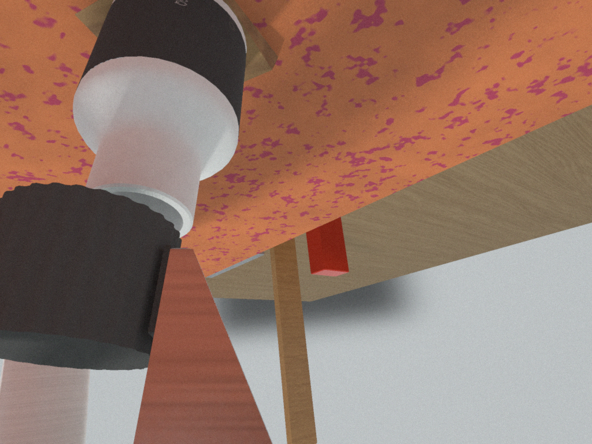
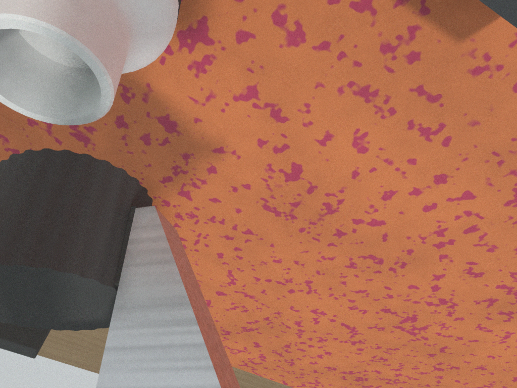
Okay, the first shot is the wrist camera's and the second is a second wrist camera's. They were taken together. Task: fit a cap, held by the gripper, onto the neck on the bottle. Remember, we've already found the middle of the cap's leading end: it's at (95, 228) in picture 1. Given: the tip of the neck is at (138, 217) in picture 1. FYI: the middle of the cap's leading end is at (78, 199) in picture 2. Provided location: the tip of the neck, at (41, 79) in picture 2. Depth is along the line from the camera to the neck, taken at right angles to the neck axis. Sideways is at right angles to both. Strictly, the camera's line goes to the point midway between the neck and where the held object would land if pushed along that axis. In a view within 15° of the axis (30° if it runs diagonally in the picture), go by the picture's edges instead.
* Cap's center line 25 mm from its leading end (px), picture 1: (60, 348)
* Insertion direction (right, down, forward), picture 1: [0.00, -0.84, 0.54]
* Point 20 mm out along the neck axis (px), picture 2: (8, 151)
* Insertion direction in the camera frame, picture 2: [0.00, -0.84, 0.54]
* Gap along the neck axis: 0.017 m
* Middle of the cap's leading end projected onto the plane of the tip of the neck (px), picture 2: (95, 144)
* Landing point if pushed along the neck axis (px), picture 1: (114, 166)
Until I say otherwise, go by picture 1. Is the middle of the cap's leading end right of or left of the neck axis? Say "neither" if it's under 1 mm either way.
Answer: Left
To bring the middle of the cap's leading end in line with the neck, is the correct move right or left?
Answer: Right
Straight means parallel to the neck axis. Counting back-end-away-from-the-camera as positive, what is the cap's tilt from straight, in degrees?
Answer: 5 degrees
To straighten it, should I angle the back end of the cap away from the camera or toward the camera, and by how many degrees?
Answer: Toward the camera, 5 degrees
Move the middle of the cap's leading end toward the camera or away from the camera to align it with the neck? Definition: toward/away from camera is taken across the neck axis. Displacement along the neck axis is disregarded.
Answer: Away
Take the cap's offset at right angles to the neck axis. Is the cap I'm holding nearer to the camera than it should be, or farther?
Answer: It's nearer than it should be.
